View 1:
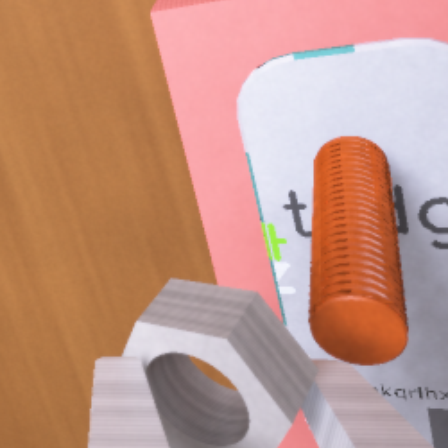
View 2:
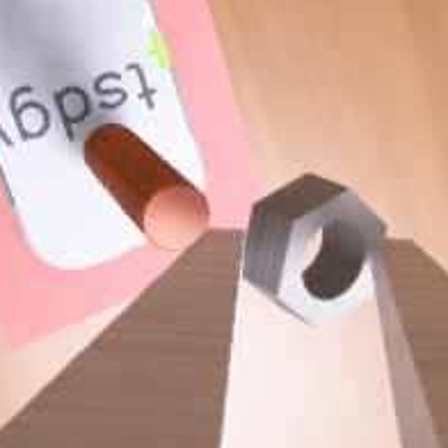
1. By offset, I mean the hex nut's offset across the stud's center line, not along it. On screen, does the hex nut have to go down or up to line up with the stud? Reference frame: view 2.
Up

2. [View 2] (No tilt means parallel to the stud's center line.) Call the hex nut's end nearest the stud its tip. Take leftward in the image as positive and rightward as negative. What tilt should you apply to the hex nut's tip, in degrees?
-15.2°

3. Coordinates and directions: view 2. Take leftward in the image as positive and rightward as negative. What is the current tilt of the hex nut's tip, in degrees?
15.2°

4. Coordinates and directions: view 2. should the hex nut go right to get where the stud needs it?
no

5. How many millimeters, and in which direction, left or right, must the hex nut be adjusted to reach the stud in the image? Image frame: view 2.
12.8 mm, left
